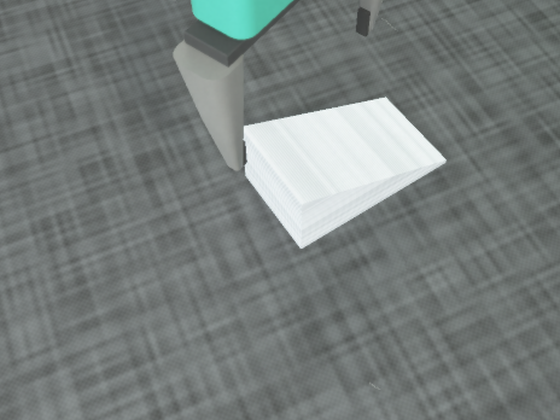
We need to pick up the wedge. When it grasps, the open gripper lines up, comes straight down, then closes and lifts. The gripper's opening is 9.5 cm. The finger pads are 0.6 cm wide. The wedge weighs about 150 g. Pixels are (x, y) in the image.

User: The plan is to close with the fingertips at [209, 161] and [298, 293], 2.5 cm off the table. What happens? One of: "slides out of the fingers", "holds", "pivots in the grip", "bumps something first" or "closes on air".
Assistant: closes on air
